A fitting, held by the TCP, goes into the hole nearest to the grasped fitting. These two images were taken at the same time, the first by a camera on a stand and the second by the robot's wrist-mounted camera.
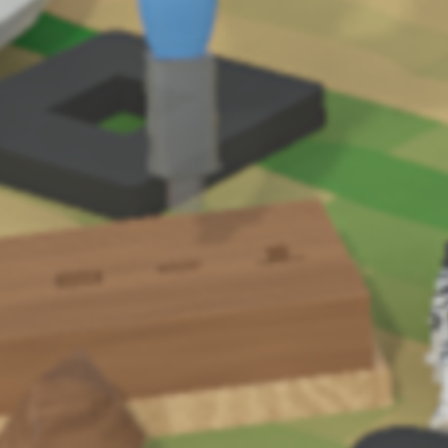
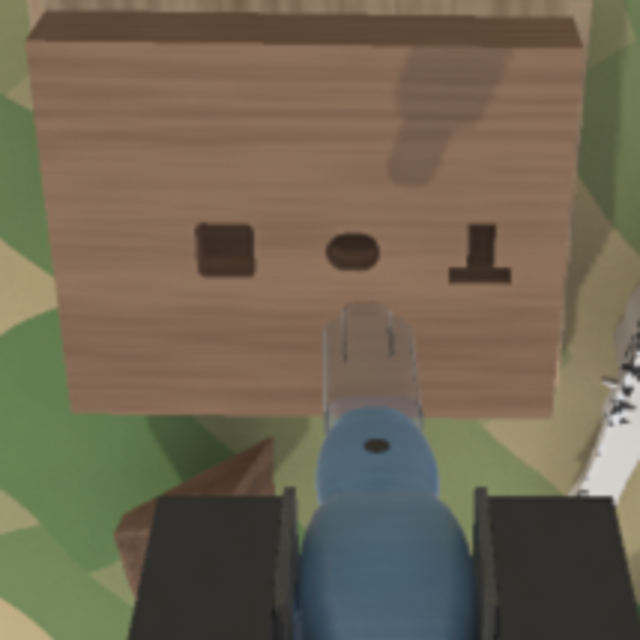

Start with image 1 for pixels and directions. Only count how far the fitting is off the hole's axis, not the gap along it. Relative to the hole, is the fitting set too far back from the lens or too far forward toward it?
Too far forward toward the lens, 3 mm.

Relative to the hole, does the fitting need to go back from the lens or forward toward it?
Back from the lens, 3 mm.

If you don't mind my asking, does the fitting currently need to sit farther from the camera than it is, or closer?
farther

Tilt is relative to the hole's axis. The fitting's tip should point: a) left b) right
b

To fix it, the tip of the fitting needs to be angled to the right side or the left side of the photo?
It needs to be angled to the right side.

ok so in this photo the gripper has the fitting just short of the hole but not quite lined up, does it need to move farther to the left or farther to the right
farther to the left

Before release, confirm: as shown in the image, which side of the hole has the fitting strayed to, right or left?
Right

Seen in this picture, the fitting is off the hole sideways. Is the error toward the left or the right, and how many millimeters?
Toward the right, 2 mm
